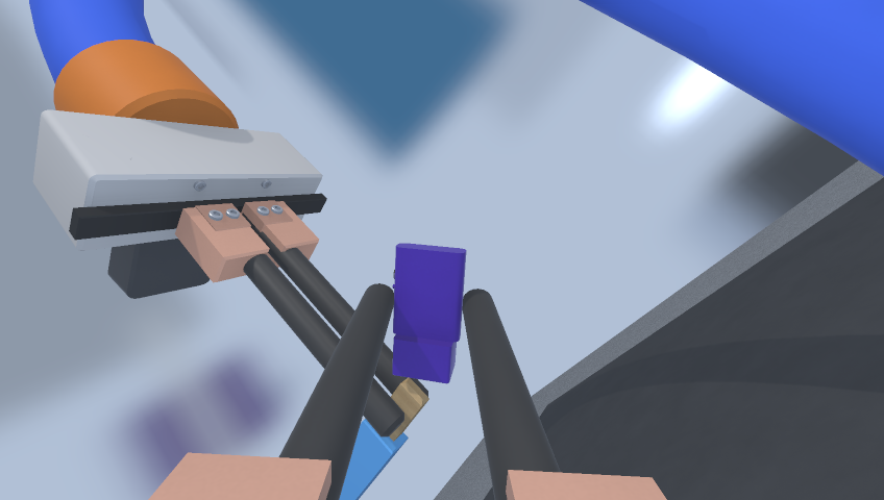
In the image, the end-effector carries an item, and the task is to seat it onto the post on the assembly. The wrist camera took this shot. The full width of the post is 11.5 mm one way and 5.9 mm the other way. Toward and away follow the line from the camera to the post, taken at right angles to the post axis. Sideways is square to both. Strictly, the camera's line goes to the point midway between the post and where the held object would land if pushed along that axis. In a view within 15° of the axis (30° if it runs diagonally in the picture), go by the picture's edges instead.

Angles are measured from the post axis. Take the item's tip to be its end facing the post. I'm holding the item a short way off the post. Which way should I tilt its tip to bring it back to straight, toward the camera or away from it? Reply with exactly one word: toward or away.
away
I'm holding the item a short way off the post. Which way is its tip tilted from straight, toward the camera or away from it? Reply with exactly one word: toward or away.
toward
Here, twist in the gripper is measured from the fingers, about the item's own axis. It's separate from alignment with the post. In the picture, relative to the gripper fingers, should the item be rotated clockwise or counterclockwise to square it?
It should be rotated counterclockwise.
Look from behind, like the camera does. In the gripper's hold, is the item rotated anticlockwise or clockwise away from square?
It's rotated clockwise by 11 degrees.
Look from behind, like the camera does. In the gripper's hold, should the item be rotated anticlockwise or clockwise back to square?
It should be rotated anticlockwise by 11 degrees.
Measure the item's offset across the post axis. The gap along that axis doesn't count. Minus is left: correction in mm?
2.1 mm
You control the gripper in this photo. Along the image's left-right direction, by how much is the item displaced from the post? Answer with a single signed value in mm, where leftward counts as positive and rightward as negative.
+2.1 mm
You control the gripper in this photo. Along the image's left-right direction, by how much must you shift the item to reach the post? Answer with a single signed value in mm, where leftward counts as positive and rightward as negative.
-2.1 mm
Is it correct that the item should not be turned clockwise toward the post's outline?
No
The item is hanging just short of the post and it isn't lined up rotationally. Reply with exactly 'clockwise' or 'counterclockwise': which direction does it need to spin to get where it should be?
clockwise
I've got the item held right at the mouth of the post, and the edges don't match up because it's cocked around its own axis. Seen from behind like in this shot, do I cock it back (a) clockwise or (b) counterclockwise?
a
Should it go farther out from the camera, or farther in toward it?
Farther in toward the camera, 1.7 mm.
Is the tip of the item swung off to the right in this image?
Yes.
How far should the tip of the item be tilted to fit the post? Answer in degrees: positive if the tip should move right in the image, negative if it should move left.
-30°
